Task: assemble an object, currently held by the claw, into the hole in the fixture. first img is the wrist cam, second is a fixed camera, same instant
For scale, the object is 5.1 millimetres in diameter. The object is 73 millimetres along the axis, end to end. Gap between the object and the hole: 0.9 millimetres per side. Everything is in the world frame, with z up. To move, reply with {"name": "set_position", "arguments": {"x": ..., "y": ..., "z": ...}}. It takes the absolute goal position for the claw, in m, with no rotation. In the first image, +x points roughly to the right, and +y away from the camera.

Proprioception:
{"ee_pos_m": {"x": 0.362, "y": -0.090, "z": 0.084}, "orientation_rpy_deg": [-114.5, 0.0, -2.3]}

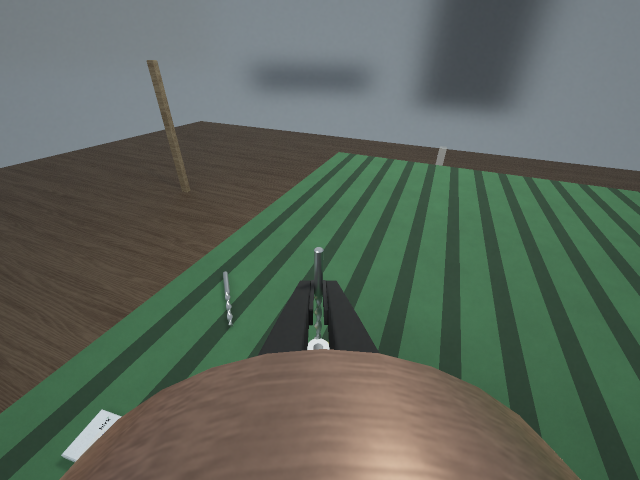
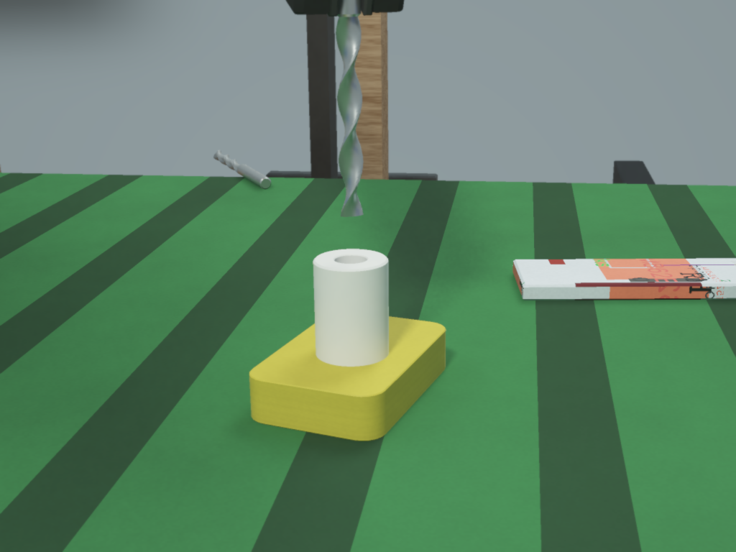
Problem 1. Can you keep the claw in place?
{"name": "set_position", "arguments": {"x": 0.362, "y": -0.090, "z": 0.084}}

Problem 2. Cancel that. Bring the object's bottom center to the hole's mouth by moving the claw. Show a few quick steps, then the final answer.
Now at {"x": 0.362, "y": -0.090, "z": 0.084}
Move by {"x": 0.000, "y": -0.001, "z": -0.010}
x: 0.362 + 0.000 = 0.362
y: -0.090 - 0.001 = -0.091
z: 0.084 - 0.010 = 0.074
Answer: {"name": "set_position", "arguments": {"x": 0.362, "y": -0.091, "z": 0.074}}
